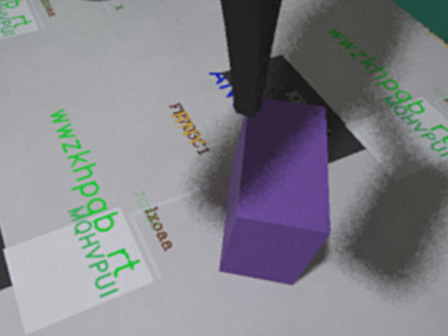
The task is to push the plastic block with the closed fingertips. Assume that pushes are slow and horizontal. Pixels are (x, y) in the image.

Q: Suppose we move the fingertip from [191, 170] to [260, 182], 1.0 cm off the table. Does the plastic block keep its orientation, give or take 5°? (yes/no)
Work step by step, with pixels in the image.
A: In the image, it goes mostly right.
The center of mass is at [271, 191]. Projected to the push's height, it's at [263, 209].
The push's line passes above the center of mass.
Pushing right, above the center of mass, turns it clockwise.
Answer: no
